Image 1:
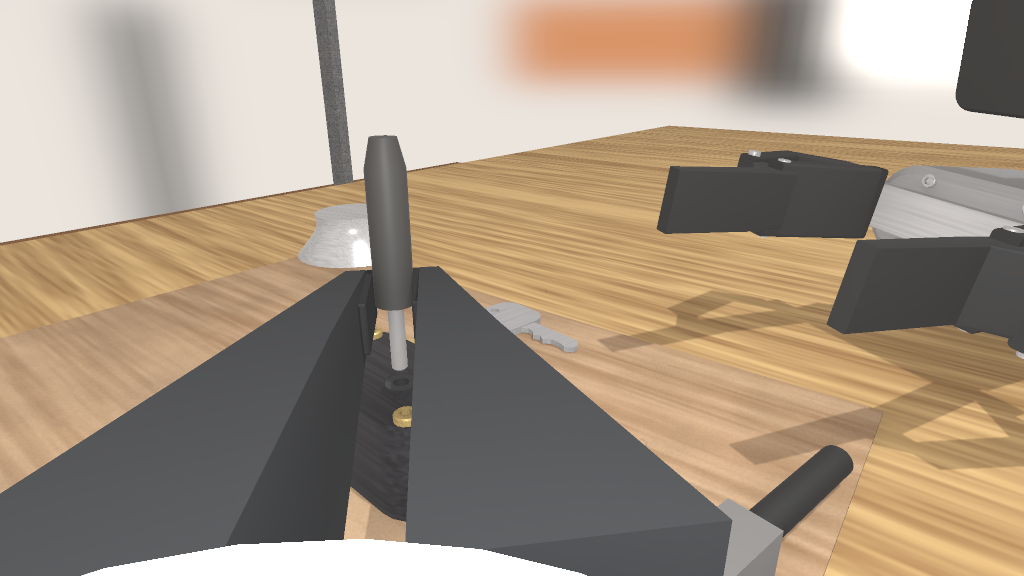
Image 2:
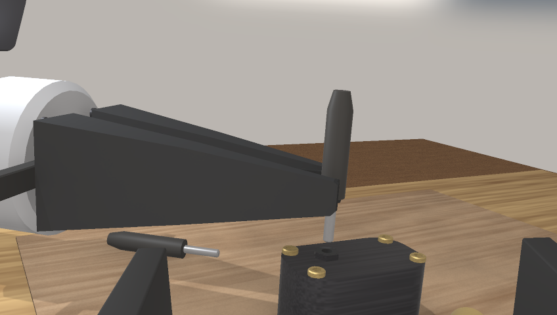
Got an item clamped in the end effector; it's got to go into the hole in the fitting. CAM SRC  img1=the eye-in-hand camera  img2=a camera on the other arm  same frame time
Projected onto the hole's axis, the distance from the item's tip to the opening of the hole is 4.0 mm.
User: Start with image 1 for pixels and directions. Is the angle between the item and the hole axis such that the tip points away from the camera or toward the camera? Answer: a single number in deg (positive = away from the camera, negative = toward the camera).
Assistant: 0
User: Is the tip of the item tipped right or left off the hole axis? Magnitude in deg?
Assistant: 0°
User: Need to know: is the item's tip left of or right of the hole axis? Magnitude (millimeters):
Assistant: 0 mm
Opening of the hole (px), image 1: (401, 382)
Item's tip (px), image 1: (400, 368)
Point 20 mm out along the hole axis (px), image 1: (395, 311)
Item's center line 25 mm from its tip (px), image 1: (393, 276)
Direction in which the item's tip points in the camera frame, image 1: [0.00, 0.94, 0.35]
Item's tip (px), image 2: (328, 241)
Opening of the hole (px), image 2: (326, 250)
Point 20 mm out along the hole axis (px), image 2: (331, 201)
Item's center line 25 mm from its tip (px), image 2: (333, 178)
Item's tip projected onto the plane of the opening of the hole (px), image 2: (327, 251)
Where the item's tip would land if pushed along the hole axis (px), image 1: (401, 382)
